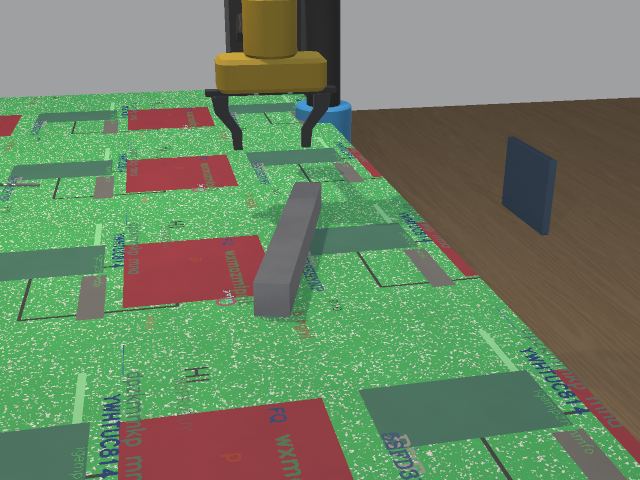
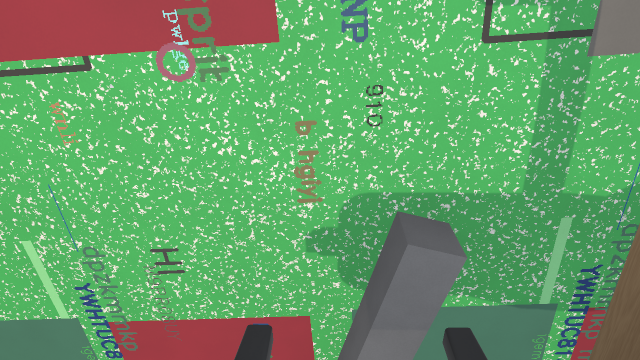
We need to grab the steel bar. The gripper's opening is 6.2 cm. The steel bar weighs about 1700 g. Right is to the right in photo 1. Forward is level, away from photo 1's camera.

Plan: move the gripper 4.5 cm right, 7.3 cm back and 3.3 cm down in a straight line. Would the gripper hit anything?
No.
